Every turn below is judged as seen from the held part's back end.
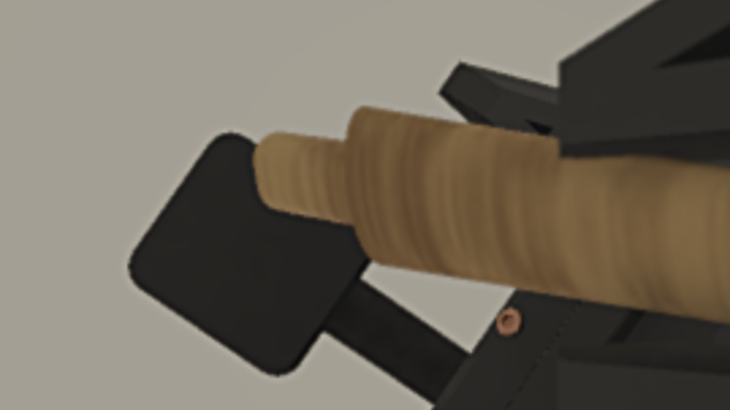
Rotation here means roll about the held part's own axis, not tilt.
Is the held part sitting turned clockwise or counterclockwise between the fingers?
counterclockwise

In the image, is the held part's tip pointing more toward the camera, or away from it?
away
